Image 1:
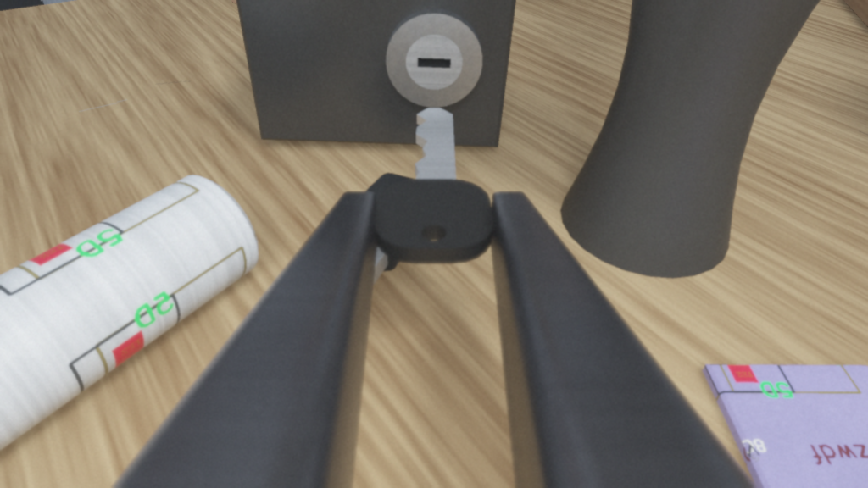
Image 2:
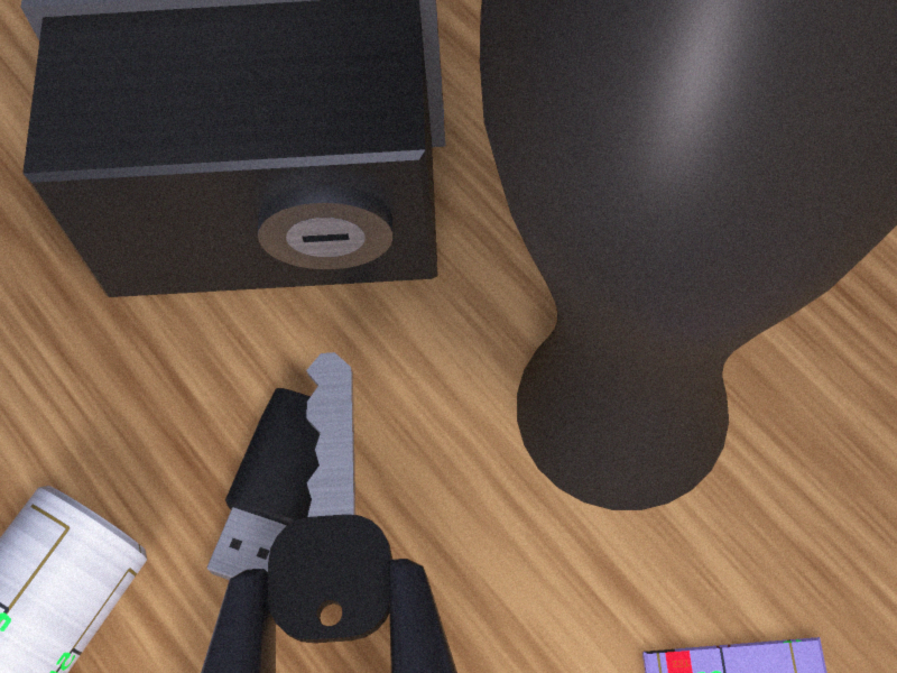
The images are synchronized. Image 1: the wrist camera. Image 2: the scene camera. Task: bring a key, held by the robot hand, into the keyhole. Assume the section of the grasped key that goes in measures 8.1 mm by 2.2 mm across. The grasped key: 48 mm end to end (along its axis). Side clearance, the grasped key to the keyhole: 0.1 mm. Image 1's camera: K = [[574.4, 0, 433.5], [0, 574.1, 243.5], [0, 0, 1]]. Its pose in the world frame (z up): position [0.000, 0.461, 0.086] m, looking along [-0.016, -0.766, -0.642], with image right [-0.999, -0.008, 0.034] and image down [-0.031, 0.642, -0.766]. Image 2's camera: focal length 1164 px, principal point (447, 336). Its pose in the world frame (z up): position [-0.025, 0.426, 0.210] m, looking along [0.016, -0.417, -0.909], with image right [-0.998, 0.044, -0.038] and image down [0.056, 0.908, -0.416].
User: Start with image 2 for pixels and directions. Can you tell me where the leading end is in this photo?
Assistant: (328, 355)
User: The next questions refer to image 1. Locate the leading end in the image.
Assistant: (434, 112)
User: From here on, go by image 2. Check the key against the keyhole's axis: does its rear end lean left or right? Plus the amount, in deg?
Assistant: 0 degrees
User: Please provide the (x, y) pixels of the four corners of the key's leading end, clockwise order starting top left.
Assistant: (320, 353), (334, 352), (336, 357), (322, 358)
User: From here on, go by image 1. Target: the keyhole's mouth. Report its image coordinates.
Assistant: (434, 62)
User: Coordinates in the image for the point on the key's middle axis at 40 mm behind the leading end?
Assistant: (434, 223)
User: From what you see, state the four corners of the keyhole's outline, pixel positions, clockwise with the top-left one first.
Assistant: (417, 57), (451, 58), (450, 68), (417, 67)
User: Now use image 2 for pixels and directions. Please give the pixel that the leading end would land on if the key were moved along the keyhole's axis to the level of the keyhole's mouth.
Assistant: (328, 243)
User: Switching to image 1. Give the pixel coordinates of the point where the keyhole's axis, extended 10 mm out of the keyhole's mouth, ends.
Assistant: (433, 80)
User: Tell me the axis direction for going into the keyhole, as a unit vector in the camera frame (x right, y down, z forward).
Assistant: [0.01, -0.64, 0.77]
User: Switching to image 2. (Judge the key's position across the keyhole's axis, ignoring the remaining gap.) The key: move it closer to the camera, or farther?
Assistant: Closer
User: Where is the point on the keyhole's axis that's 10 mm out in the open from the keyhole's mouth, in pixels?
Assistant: (325, 287)
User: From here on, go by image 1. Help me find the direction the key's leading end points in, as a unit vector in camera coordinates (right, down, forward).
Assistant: [0.00, -0.64, 0.77]
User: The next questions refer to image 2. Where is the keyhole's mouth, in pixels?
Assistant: (325, 237)
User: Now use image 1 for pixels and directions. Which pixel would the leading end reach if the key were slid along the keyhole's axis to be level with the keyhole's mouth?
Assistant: (434, 71)
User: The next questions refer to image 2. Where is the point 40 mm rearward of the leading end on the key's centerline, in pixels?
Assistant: (330, 586)
